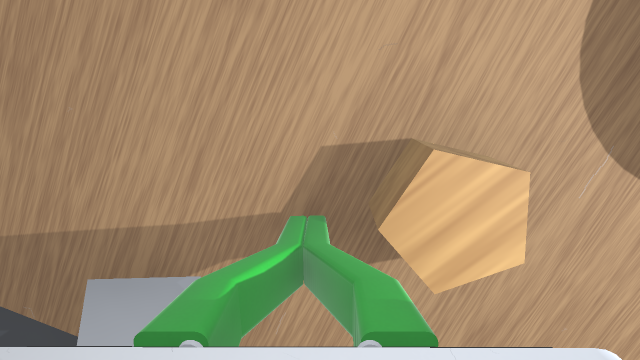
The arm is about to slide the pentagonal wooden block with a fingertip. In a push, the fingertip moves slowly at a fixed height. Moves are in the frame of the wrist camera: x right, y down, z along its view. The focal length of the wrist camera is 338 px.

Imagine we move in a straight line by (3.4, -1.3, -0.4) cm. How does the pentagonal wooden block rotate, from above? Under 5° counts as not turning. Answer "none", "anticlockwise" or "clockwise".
clockwise
